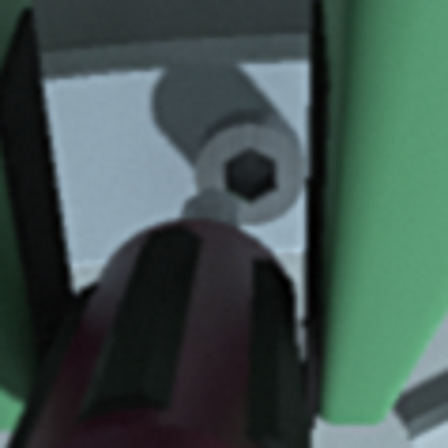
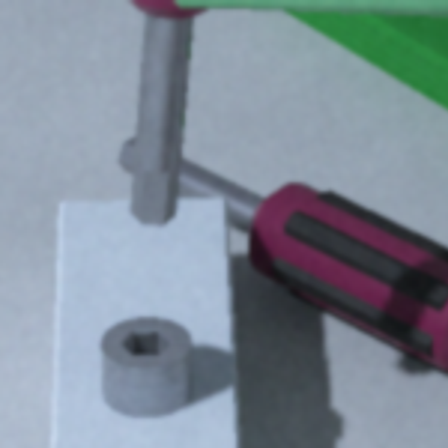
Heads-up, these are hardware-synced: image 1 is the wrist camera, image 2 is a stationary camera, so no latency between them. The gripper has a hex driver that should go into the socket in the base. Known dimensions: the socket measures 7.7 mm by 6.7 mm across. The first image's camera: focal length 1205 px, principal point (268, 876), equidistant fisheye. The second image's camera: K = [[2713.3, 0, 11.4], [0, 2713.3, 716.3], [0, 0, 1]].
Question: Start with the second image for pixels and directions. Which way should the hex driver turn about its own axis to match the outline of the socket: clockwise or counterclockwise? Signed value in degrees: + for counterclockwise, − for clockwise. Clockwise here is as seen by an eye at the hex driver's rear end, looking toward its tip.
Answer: 3

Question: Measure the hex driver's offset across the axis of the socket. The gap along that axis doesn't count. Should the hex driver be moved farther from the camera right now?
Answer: No

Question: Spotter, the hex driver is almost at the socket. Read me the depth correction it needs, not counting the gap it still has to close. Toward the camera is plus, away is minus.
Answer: +4.0 mm

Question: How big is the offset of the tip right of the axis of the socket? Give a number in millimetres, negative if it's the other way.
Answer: 1.4

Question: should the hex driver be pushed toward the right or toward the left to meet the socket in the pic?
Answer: toward the left
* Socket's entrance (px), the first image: (249, 175)
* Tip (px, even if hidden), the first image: (212, 214)
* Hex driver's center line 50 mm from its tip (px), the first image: (186, 353)
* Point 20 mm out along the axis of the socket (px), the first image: (247, 221)
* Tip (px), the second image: (152, 216)
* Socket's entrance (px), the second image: (146, 342)
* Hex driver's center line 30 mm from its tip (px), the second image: (167, 41)
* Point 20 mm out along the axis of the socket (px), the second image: (144, 234)
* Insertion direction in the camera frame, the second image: [0.05, 0.74, 0.67]
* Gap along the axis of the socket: 20.7 mm
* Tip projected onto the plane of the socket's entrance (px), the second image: (154, 328)
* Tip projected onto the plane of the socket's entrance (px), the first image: (218, 167)
